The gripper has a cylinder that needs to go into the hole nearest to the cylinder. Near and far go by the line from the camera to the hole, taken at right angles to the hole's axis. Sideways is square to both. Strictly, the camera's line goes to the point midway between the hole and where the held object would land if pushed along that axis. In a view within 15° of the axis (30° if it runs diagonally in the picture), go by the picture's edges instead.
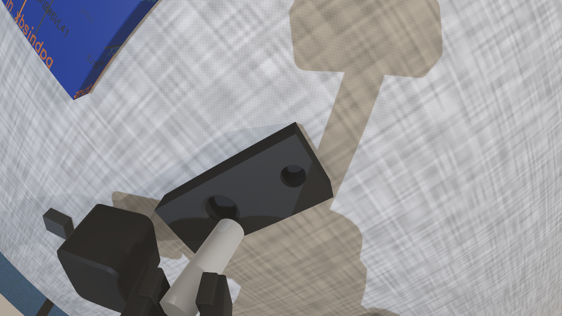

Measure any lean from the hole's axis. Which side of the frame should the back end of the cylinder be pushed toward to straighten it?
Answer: Right
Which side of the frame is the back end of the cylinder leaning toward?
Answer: Left
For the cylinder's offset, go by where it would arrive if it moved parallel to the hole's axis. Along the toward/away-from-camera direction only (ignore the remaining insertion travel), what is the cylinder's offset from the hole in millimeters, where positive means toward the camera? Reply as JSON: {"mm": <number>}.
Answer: {"mm": -8.0}
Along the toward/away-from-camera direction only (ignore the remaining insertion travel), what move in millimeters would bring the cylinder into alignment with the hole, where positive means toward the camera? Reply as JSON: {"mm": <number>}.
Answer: {"mm": 8.0}
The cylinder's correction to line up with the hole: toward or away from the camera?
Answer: Toward
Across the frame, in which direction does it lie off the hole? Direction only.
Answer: right
